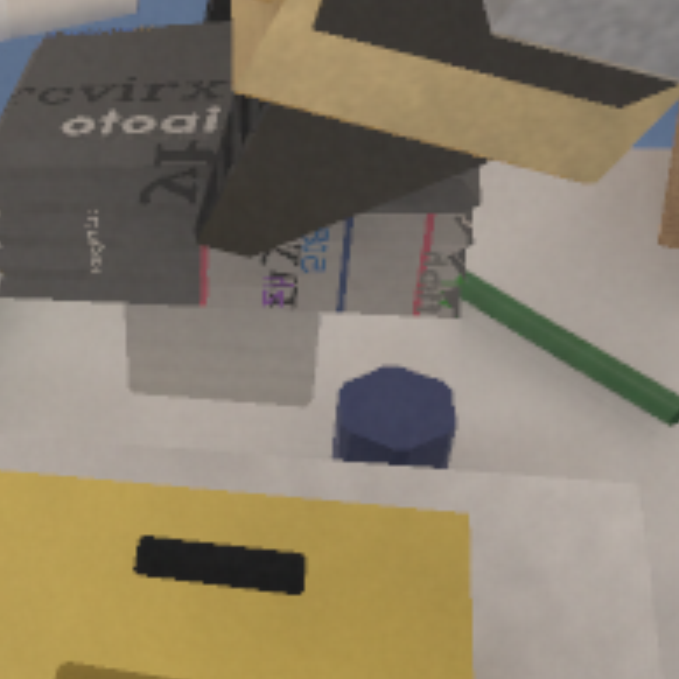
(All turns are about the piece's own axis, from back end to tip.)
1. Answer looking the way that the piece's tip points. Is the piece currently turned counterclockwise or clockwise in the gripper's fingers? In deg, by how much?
7° clockwise
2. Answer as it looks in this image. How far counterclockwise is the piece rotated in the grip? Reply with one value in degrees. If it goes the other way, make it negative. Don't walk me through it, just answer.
-7
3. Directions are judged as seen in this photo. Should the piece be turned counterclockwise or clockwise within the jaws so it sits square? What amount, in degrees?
7° counterclockwise
